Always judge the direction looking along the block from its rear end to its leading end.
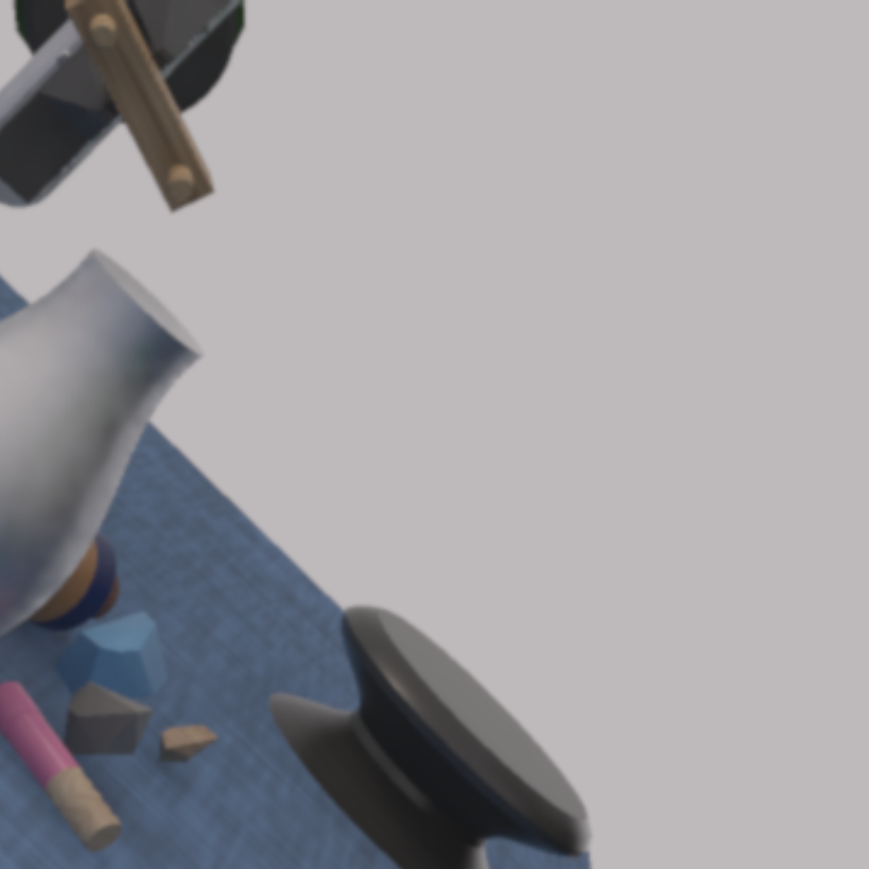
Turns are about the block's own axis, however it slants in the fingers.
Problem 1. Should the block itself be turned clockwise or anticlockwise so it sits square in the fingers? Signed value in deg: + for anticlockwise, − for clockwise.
-19
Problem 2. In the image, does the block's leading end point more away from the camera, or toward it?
Toward
